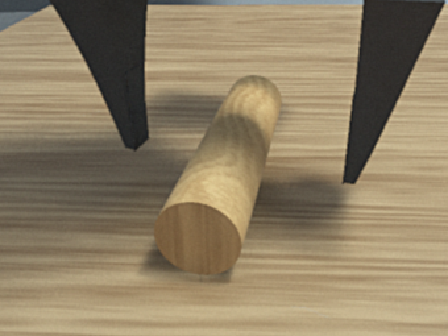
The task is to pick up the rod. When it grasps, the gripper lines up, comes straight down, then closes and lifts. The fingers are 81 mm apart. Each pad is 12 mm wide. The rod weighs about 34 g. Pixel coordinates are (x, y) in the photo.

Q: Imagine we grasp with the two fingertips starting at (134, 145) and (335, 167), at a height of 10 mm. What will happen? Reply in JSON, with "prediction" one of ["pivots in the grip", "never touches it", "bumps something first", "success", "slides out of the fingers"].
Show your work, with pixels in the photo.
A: Way in: clear.
The fingers overlap it by 16 mm from their tips.
Width at the pads: 25 mm
Once gripped, the pads press on it head-on.
Weight: about 34 g
Center of mass: (233, 153), 3 mm horizontally from the middle of where it's gripped
The pads can hold that.
Answer: {"prediction": "success"}
